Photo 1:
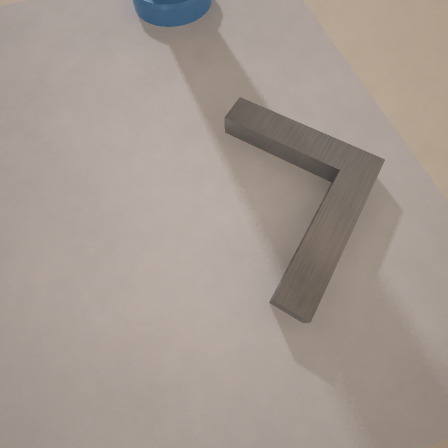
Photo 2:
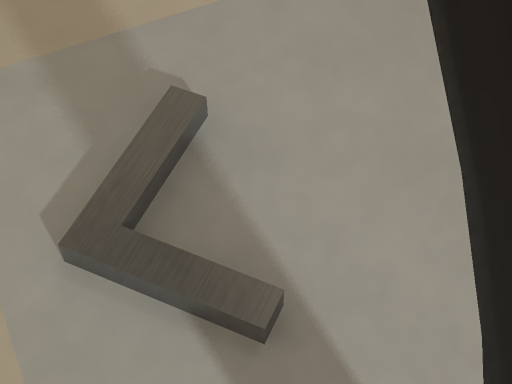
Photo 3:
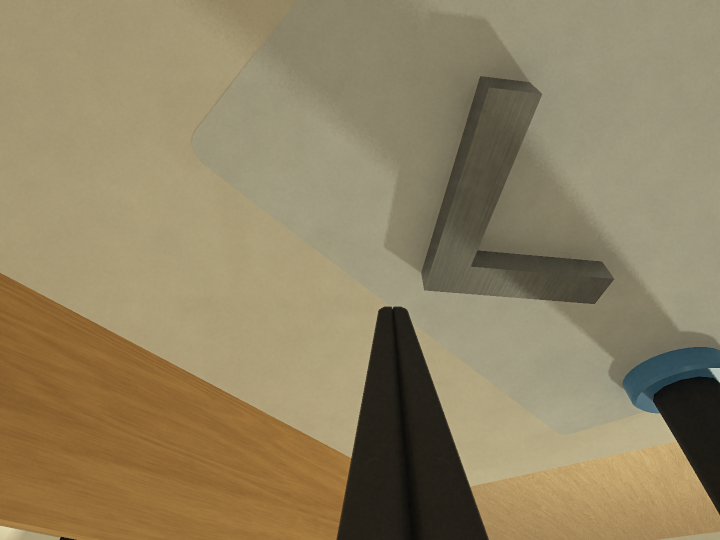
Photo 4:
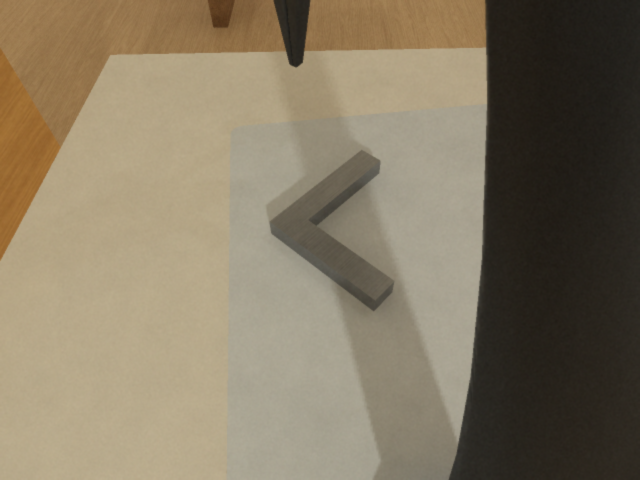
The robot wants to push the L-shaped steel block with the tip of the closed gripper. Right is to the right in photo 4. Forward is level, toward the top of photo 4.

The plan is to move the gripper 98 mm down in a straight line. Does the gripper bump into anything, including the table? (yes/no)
no
